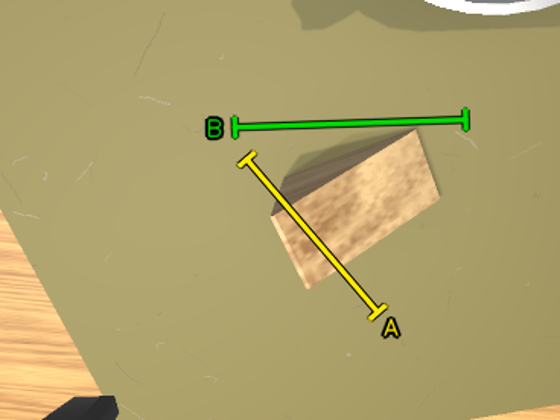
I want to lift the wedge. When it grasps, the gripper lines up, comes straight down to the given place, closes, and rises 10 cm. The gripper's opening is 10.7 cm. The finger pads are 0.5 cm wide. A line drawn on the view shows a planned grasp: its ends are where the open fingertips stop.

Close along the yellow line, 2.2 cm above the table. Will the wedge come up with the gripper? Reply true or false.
true
